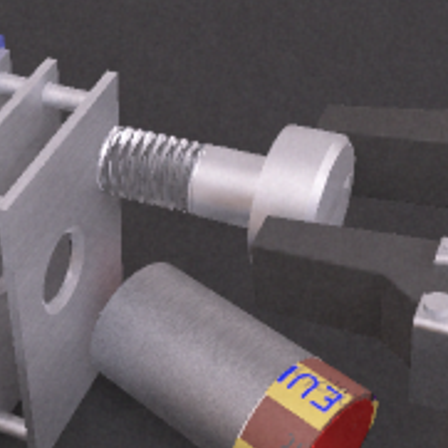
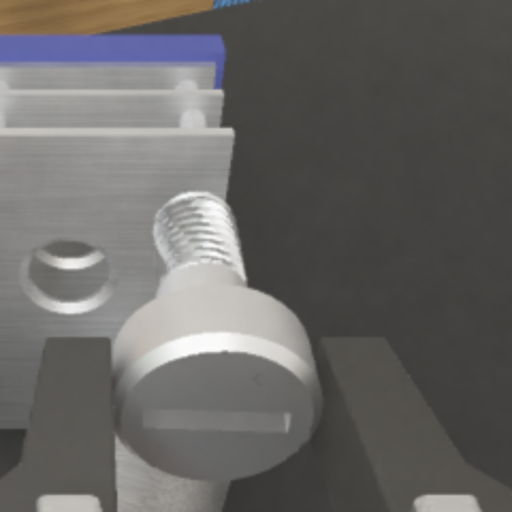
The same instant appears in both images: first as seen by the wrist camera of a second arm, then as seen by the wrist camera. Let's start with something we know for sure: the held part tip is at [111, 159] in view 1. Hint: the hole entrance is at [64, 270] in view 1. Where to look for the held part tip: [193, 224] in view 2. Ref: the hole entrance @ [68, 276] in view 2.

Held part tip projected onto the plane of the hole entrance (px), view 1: [109, 158]
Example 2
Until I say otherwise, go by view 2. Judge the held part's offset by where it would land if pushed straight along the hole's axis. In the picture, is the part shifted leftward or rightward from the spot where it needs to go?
It's shifted rightward.
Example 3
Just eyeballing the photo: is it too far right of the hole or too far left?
It's too far right.
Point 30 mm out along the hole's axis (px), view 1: [191, 308]
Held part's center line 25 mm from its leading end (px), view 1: [215, 182]
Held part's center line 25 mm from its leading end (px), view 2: [203, 306]
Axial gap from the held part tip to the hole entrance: 0.7 mm
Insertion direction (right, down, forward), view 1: [-0.88, -0.28, 0.39]
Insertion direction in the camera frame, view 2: [0.00, -0.67, 0.75]
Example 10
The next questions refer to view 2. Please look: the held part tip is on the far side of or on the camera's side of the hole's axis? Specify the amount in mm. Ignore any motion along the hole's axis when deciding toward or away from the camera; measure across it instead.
Camera's side, 11.7 mm
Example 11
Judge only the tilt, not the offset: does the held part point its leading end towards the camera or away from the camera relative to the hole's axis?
Away
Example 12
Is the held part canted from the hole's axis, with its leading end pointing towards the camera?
No
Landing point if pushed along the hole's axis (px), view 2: [193, 222]
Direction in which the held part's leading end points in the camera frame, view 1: [-0.85, -0.27, 0.45]
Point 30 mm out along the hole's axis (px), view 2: [65, 387]
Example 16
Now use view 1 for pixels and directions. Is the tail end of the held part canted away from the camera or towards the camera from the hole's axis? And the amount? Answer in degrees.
Towards, 4 deg
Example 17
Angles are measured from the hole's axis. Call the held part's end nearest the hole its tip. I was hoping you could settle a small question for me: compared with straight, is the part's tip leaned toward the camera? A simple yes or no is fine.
No
